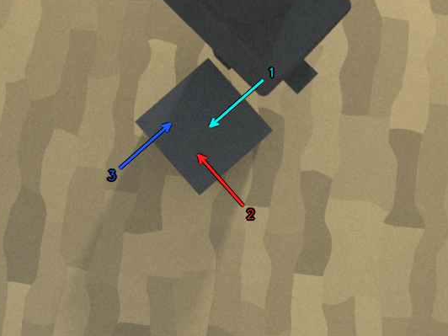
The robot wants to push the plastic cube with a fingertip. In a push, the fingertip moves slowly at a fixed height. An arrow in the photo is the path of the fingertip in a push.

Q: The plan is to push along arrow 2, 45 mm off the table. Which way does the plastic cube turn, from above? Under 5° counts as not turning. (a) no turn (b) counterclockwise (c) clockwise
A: c
